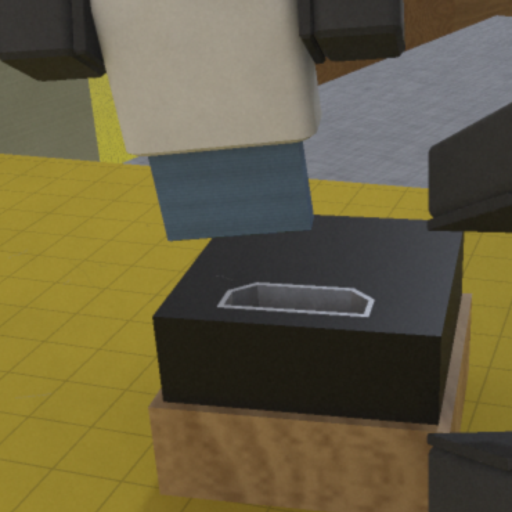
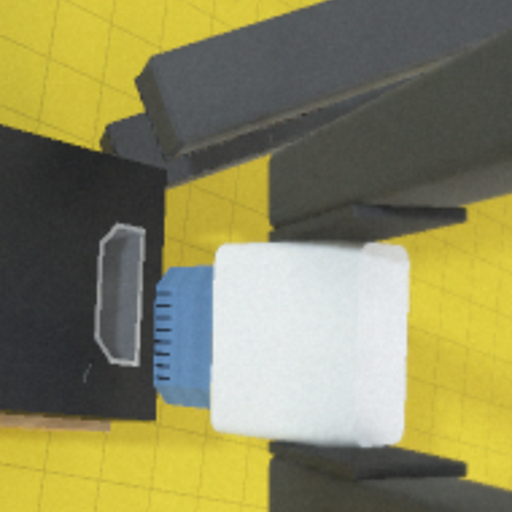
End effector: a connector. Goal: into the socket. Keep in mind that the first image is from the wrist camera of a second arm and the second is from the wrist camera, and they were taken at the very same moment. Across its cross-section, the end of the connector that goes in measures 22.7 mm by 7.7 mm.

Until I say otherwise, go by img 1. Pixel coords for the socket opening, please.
(298, 298)

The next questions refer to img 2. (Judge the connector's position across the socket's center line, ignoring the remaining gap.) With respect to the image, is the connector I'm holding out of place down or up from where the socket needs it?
down

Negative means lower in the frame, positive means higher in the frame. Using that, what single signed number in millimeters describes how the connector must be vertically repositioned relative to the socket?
+8 mm

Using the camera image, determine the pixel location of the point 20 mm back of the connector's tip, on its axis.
(261, 339)

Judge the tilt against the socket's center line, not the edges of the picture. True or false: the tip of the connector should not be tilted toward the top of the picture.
True

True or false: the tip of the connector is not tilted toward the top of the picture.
False

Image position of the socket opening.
(119, 293)

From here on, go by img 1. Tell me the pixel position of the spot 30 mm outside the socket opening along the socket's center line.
(289, 118)

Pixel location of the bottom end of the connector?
(242, 225)

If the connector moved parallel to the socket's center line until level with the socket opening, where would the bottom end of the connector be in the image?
(248, 298)

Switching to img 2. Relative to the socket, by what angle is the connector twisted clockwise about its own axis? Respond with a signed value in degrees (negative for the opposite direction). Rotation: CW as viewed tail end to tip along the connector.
-6

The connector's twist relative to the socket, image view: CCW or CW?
CCW

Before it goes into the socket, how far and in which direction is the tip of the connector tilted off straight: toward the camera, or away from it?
3° toward the camera

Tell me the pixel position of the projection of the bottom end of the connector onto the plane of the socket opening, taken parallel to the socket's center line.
(123, 340)

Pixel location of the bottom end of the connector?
(170, 335)

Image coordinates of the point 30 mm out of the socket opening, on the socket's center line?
(238, 274)

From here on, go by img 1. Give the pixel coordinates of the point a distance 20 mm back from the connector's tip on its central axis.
(219, 103)

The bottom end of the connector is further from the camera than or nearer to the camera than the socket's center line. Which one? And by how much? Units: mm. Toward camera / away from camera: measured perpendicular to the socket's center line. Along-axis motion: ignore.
1 mm further
